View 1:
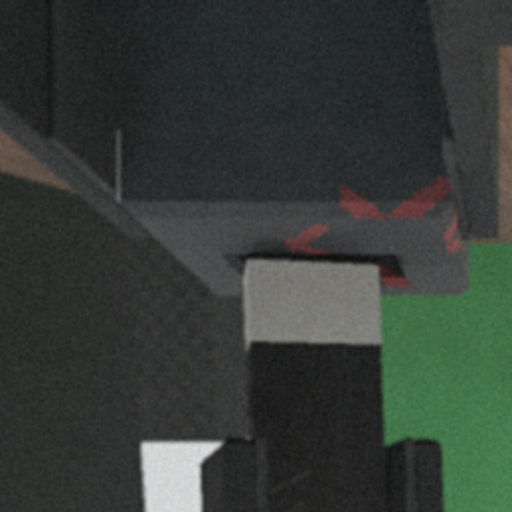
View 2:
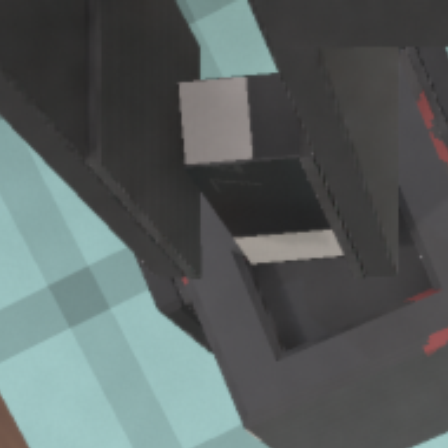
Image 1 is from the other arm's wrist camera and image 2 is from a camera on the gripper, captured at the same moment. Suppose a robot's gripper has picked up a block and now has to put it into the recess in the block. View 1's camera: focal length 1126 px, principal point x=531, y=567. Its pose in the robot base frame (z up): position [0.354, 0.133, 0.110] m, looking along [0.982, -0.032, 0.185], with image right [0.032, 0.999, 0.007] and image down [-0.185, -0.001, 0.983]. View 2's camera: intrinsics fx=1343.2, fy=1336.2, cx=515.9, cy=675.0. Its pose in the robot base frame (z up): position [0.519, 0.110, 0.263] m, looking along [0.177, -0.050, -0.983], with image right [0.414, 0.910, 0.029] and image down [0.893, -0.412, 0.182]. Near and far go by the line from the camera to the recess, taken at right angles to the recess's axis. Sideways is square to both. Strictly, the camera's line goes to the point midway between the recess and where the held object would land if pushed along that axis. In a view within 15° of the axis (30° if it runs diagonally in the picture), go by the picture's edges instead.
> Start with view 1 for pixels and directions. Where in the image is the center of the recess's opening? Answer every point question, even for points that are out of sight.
x=322, y=271

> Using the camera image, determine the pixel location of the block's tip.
x=309, y=264

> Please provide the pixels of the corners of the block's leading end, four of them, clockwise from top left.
x=247, y=251, x=378, y=257, x=366, y=275, x=243, y=270

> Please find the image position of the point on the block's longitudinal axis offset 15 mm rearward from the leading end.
x=314, y=390

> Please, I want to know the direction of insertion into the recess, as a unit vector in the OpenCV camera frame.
[0.00, -1.00, 0.02]

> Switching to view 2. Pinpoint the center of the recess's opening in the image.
x=336, y=269

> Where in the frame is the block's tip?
x=313, y=225

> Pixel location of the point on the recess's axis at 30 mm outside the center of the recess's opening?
x=275, y=172

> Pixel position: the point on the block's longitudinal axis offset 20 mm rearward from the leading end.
x=280, y=161

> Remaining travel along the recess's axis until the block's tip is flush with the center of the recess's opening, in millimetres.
0.7 mm

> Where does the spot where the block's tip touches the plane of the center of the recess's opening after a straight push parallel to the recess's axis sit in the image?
x=314, y=227

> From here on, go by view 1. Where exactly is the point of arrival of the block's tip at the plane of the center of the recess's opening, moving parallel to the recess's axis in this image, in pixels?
x=309, y=258

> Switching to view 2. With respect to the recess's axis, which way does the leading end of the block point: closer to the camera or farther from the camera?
Farther

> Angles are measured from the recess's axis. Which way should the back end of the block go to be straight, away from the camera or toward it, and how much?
Away from the camera, 1.7 degrees.

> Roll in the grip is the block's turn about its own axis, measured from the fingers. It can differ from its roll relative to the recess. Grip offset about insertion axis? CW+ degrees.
-4.8°

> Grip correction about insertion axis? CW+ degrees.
+4.8°

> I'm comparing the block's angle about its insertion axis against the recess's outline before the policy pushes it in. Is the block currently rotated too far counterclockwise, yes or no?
No.

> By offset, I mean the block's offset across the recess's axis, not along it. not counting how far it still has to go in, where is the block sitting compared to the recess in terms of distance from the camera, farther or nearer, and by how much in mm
farther, 5.5 mm

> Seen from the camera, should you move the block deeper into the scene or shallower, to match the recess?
Shallower

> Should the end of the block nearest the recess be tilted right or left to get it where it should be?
right

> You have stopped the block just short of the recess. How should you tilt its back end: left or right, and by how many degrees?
Left, 1.8°
